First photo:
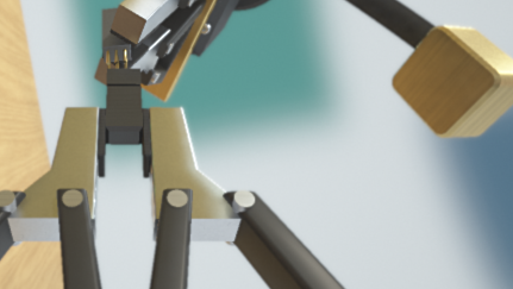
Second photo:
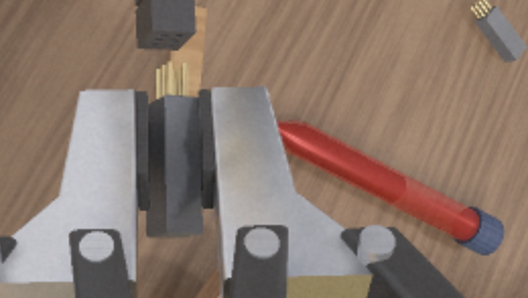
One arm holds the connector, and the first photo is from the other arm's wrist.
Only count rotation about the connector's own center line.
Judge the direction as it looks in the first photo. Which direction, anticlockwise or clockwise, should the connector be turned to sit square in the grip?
Clockwise
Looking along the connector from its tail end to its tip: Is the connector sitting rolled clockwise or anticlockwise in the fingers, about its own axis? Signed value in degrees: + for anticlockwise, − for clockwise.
-23
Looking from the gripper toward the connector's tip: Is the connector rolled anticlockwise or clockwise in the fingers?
Clockwise
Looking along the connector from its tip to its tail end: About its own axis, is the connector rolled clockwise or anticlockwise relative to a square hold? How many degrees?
23° anticlockwise
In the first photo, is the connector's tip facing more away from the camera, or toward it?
Toward
